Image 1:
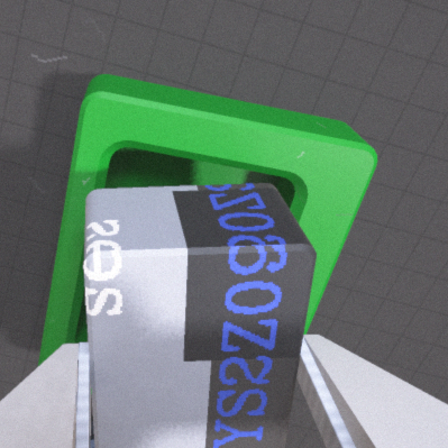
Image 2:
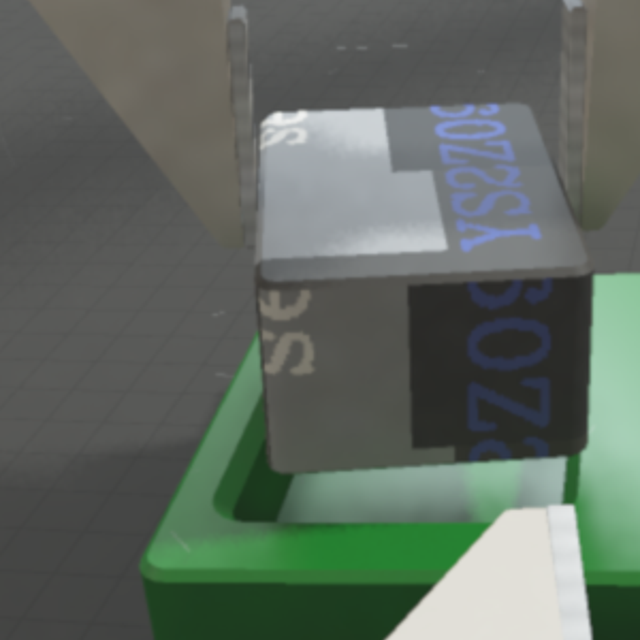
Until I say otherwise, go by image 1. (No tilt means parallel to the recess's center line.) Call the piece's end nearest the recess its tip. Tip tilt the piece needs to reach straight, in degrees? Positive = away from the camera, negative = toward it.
+3°

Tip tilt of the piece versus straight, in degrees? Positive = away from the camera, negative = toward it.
-3°

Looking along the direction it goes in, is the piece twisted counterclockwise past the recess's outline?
Yes.

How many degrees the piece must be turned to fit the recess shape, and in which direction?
12° clockwise

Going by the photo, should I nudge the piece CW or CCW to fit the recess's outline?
Nudge it 12° CW.

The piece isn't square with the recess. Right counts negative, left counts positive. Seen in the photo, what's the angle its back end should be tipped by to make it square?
4°

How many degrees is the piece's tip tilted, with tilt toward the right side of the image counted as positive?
-4°
